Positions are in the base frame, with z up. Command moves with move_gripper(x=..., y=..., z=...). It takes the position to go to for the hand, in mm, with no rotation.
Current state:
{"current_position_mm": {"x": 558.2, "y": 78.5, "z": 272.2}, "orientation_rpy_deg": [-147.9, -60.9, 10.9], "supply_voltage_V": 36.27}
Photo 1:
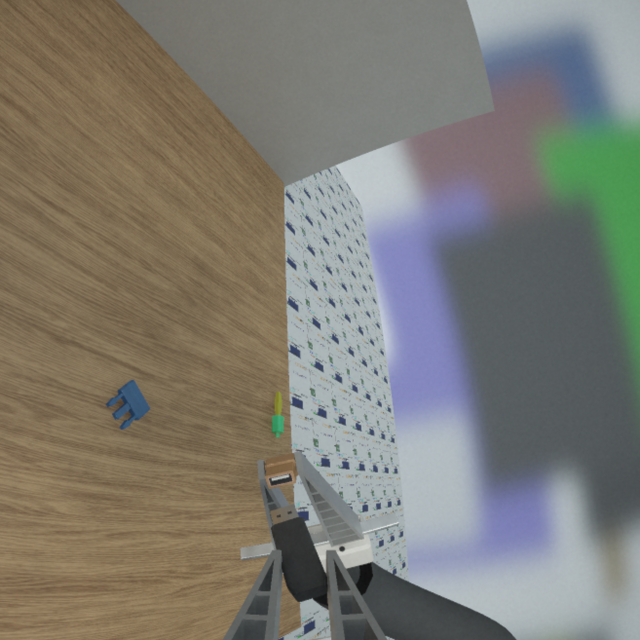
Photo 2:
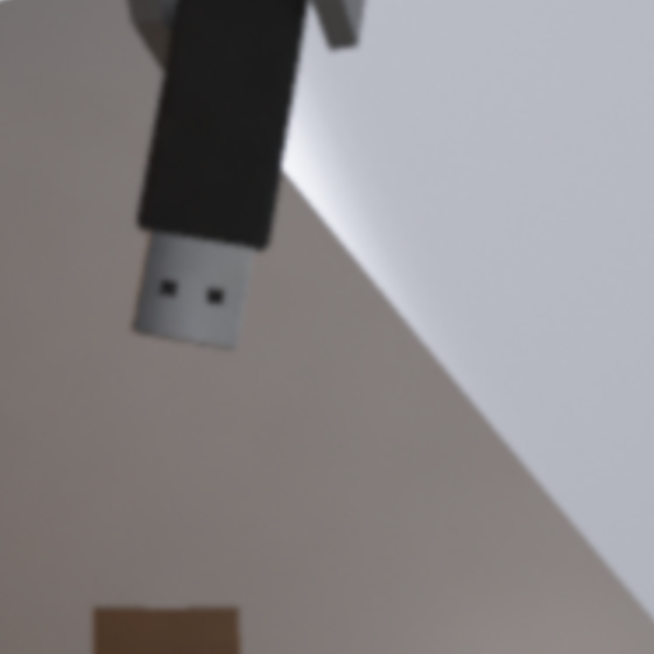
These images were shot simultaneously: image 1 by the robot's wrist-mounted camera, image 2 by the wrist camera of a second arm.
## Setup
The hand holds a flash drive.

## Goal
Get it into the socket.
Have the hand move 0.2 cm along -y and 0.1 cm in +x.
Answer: move_gripper(x=559.2, y=76.5, z=272.2)
